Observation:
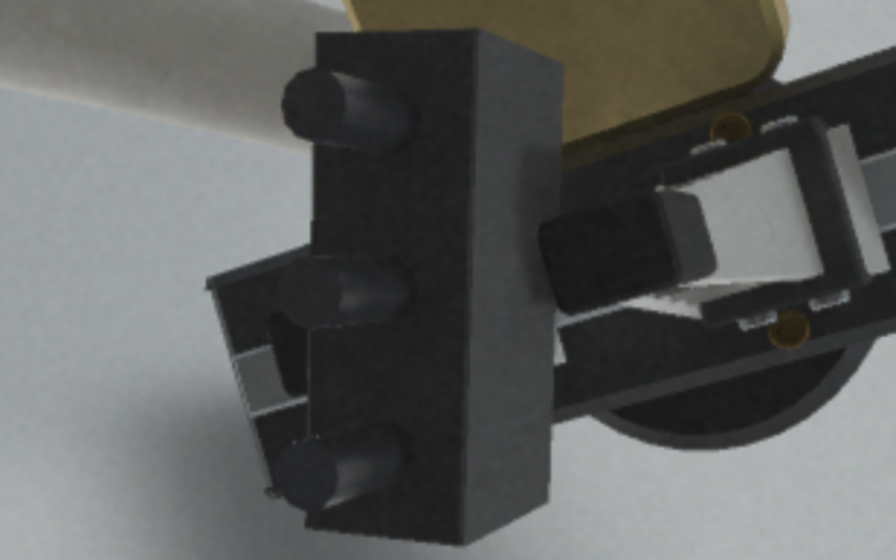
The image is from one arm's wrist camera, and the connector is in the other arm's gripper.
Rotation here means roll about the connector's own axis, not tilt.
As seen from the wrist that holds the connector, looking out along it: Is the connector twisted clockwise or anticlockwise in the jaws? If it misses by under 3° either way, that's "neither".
Anticlockwise
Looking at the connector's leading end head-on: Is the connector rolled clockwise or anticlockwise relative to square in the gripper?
Clockwise
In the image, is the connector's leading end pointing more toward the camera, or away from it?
Toward
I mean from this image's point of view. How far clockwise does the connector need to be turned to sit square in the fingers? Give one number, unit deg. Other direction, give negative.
-18.6
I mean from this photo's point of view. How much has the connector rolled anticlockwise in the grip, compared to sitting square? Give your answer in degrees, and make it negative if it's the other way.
-18.6
